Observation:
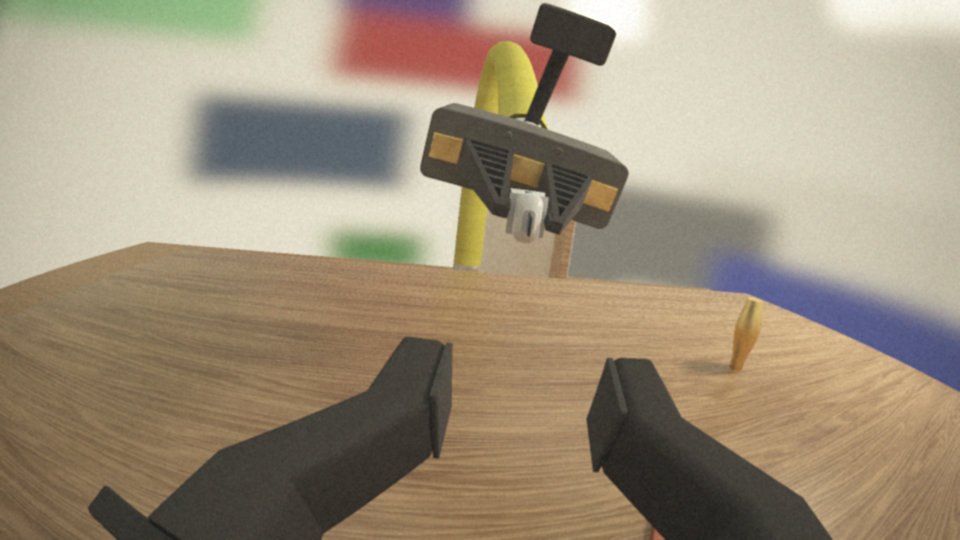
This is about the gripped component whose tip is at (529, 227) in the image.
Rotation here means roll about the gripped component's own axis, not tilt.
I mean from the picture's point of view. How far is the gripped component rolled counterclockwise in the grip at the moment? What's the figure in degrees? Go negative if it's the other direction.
10.0

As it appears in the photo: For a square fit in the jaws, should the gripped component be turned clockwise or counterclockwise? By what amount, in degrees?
10.0° clockwise

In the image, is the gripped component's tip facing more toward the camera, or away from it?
Toward

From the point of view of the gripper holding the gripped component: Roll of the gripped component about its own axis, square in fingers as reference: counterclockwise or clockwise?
Clockwise
